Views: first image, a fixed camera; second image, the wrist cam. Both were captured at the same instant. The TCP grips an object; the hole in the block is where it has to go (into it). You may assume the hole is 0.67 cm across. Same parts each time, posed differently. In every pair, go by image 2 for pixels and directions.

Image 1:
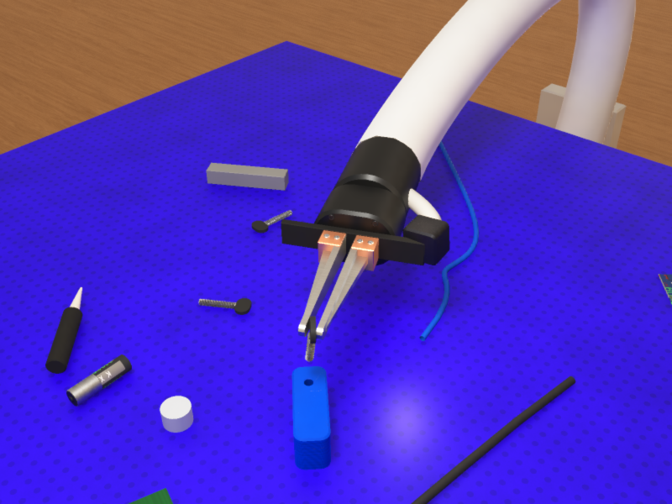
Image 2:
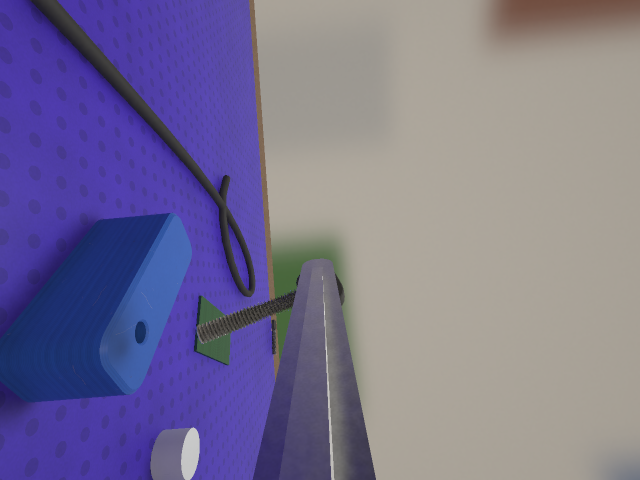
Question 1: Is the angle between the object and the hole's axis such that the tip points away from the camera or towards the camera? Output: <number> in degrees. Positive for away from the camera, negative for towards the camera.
-8
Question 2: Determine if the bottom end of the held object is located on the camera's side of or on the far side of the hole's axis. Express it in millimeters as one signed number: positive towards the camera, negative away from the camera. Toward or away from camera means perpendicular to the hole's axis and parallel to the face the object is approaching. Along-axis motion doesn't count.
3
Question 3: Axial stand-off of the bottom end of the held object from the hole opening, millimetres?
19 mm

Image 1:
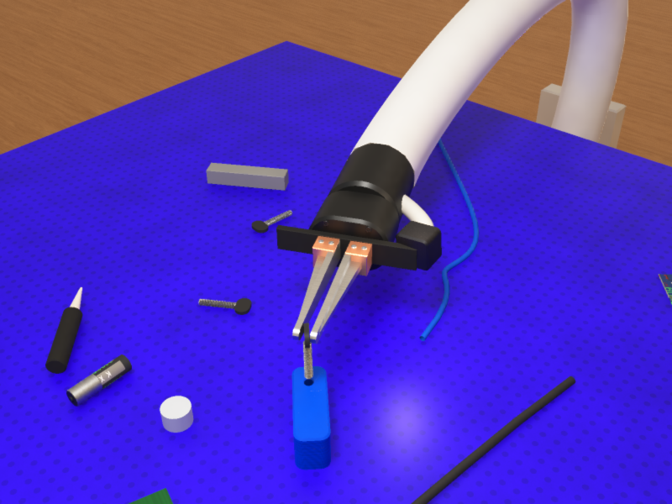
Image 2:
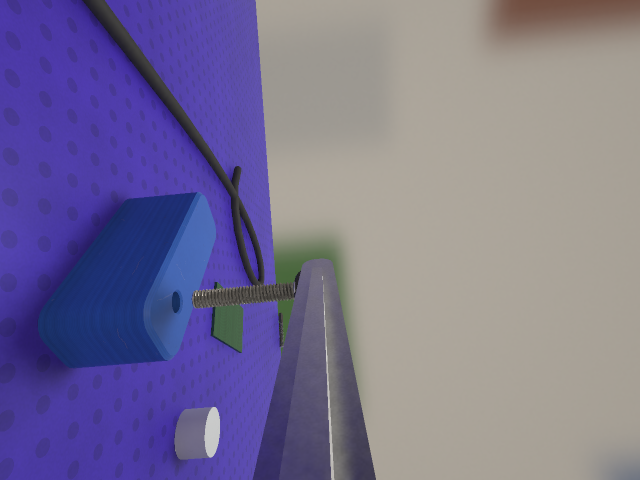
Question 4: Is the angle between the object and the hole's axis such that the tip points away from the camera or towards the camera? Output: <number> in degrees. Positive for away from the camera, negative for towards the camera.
0
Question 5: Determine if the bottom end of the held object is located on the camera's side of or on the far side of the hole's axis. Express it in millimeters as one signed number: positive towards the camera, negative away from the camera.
0
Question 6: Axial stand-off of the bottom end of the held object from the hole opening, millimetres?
6 mm
